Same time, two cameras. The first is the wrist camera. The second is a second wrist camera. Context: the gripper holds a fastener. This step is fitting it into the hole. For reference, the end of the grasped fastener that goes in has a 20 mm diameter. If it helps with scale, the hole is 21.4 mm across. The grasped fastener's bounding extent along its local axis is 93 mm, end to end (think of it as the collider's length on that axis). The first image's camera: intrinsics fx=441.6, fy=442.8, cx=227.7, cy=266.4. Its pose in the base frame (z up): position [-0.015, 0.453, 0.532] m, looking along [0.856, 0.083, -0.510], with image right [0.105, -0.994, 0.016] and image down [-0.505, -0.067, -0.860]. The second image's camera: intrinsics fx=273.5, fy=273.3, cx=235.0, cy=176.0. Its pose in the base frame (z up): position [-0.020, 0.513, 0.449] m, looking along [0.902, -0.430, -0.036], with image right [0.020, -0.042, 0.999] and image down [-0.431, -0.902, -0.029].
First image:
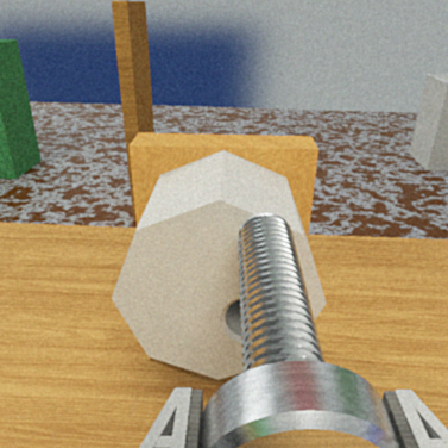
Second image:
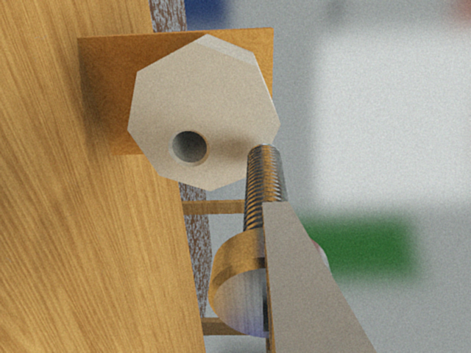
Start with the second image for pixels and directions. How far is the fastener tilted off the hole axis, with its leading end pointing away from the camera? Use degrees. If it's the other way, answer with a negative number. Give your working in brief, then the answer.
Leading end at [264, 157]
30 mm back along its center line: [265, 186]
If it were straight, that would be at [268, 185]
The difference has a component of 1.5 px away from the camera
At about 1.76 px/mm, that's 1.5 / 1.76 = 0.9 mm
Its tail end leans asin(0.9 / 30) = 2° that way, so its leading end points toward the camera
So: -2

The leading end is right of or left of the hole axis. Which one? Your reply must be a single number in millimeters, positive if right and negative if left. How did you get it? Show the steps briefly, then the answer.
Leading end at [264, 157], hole at [189, 148]
Gap along the axis ≈ 8.9 mm
Pushed straight in, it lands at [263, 151]
Its miss has a component of 73.8 px right
Scale that way ≈ 1.65 px/mm
Offset = 73.8 / 1.65 = 44.7 mm
So: 44.7

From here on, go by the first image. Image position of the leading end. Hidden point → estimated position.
[264, 236]

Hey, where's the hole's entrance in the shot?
[249, 320]

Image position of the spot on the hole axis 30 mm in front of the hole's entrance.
[251, 370]

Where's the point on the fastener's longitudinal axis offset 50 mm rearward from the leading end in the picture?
[278, 330]

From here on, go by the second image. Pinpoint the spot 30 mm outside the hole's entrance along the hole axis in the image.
[179, 173]

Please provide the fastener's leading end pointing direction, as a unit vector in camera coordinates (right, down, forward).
[0.07, -0.53, 0.85]

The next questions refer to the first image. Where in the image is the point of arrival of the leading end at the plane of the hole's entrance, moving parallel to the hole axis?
[263, 225]

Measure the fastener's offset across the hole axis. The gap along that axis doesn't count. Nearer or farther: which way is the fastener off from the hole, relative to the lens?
Nearer

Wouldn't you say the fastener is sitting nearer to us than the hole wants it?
Yes
